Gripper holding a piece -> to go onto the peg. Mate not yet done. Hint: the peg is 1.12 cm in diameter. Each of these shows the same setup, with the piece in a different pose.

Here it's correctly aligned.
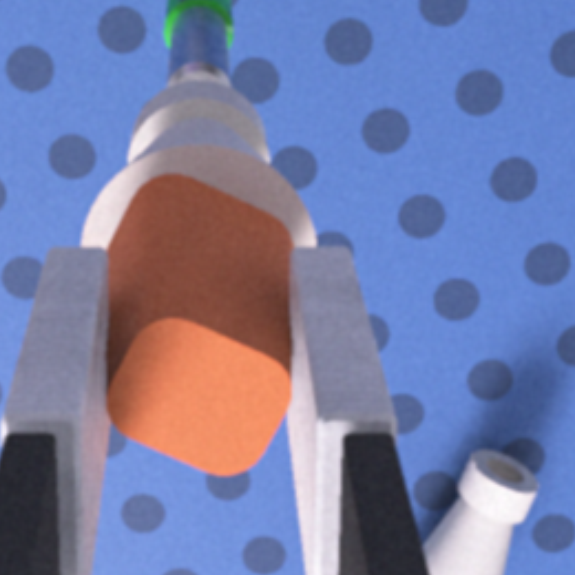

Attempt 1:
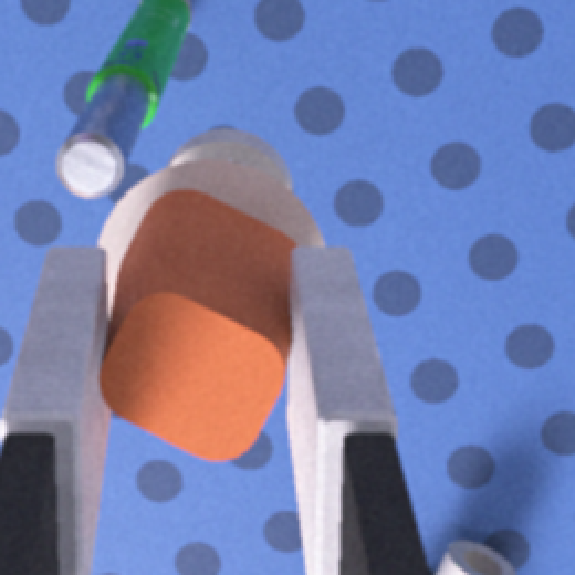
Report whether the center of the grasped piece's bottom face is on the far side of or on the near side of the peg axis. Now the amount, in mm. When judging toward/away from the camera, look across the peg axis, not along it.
near side, 7.5 mm
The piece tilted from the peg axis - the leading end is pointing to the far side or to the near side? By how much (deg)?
far side, 5 deg
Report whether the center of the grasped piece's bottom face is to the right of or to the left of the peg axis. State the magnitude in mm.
right, 22.0 mm
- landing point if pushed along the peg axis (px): (231, 166)

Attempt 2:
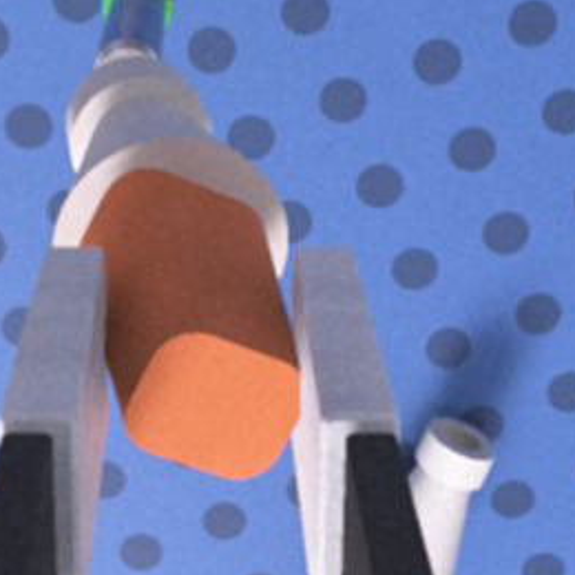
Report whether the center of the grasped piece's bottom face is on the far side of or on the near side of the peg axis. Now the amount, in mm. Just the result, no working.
near side, 1.1 mm
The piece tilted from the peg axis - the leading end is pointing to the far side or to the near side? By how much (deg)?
near side, 1 deg
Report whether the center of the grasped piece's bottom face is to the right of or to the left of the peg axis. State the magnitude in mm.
right, 2.4 mm
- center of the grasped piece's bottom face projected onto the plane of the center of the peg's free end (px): (142, 69)

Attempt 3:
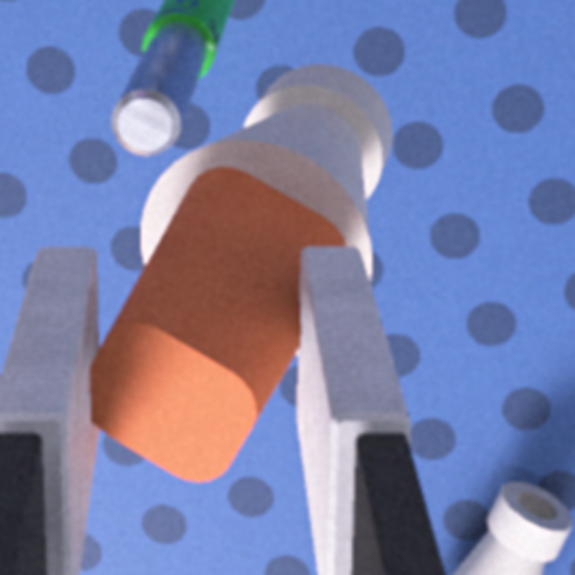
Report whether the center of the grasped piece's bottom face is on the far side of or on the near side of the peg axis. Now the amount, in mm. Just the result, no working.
near side, 11.2 mm
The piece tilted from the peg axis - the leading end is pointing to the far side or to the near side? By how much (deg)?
near side, 4 deg
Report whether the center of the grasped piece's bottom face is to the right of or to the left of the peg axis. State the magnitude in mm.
right, 26.9 mm
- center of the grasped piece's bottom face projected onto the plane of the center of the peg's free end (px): (325, 102)

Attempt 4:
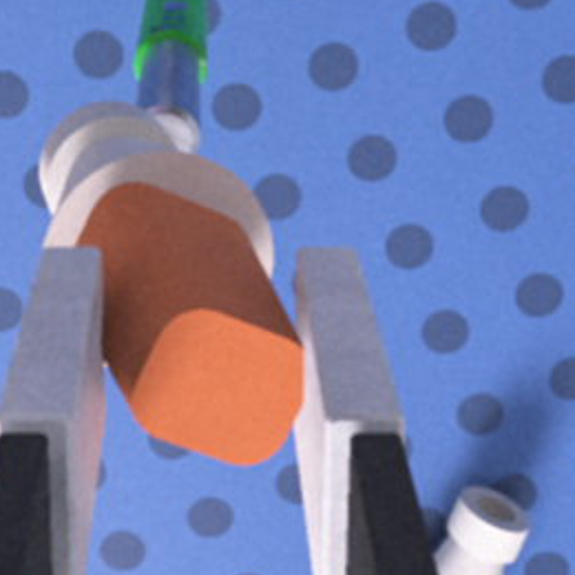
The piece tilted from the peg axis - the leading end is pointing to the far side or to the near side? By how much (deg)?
far side, 4 deg
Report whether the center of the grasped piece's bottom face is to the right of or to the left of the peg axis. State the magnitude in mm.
left, 8.3 mm
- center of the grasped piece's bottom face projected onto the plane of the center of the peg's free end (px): (112, 138)
